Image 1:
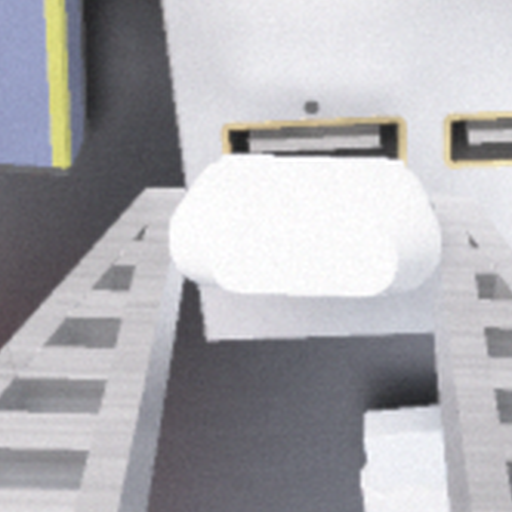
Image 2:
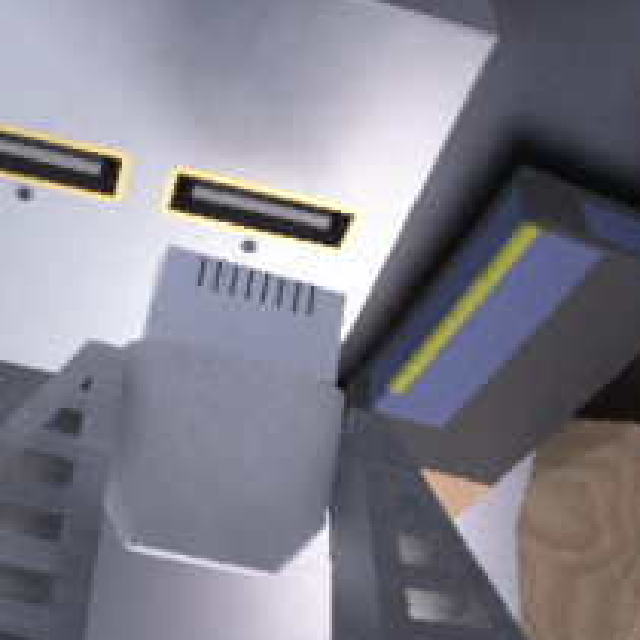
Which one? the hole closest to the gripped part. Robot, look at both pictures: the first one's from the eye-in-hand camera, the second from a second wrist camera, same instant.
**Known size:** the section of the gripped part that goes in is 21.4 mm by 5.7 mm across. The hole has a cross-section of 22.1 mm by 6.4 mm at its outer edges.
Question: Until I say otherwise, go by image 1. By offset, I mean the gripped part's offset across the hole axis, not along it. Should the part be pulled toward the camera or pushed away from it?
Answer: pushed
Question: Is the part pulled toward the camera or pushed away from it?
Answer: pulled
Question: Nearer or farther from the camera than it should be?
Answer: nearer
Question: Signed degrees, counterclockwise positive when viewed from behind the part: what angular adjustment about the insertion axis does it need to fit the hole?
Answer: +4
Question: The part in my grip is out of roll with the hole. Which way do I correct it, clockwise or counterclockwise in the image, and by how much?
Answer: Counterclockwise, by 4°.
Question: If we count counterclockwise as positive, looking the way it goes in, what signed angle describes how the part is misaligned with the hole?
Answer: -4°
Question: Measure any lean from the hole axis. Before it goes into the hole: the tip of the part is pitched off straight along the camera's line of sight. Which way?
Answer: Away from the lens
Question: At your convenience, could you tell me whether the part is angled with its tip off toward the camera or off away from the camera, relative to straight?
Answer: Away
